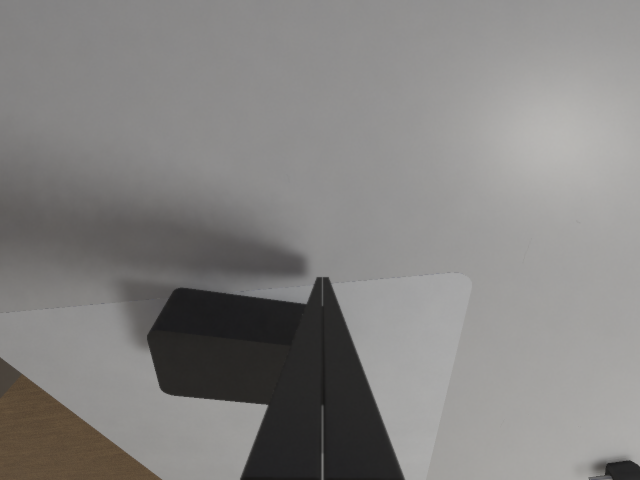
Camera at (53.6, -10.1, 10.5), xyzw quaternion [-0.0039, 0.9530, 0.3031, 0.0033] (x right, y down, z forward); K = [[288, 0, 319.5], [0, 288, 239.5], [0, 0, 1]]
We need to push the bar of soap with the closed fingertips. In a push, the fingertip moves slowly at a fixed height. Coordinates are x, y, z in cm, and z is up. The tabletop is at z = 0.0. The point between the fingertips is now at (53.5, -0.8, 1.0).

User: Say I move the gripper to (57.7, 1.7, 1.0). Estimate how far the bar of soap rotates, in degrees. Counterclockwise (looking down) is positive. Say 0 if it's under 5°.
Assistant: 12

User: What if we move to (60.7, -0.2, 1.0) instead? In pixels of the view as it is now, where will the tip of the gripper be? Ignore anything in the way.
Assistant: (168, 293)

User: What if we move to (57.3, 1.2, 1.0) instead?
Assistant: (247, 314)

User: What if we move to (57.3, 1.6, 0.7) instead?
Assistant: (249, 314)
